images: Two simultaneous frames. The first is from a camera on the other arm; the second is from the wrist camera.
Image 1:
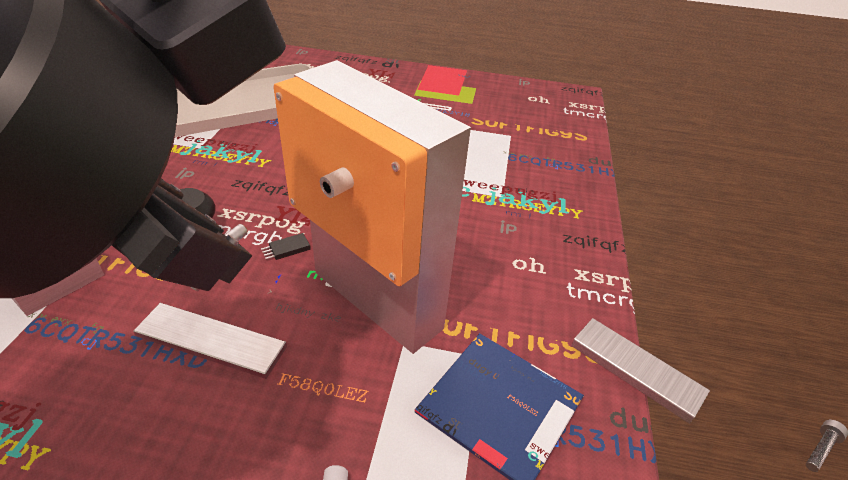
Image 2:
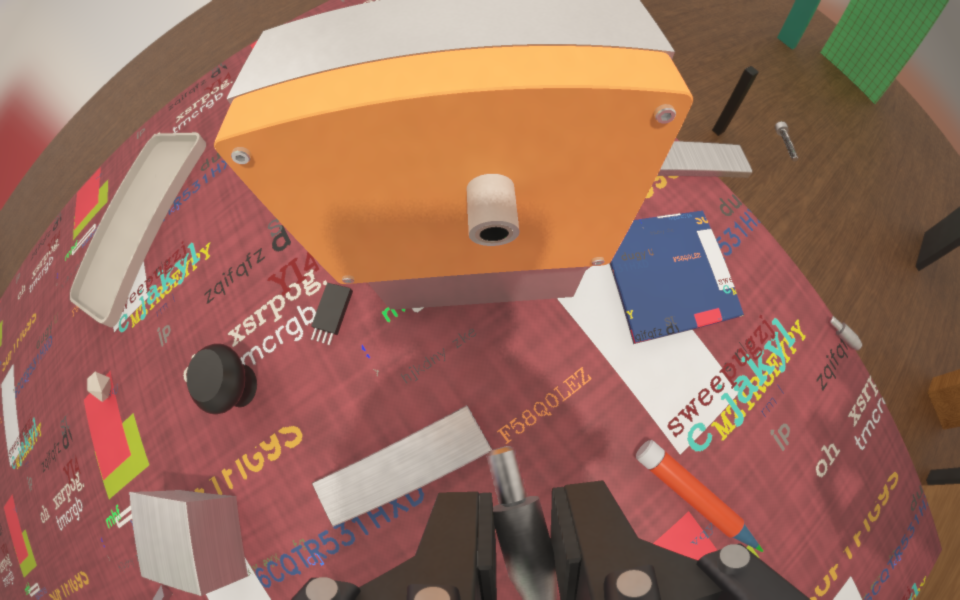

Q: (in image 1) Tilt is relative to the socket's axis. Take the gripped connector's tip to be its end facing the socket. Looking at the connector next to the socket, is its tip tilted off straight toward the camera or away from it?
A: Its tip is tilted off away from the camera.
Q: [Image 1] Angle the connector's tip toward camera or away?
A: toward
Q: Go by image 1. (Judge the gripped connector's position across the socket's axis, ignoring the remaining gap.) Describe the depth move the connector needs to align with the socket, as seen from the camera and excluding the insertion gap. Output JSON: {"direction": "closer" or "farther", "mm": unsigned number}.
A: {"direction": "closer", "mm": 2.3}
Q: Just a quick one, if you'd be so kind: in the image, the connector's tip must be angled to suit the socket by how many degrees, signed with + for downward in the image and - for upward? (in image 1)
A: +8.4°
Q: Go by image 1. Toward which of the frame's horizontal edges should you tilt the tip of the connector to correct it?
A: Toward the bottom edge
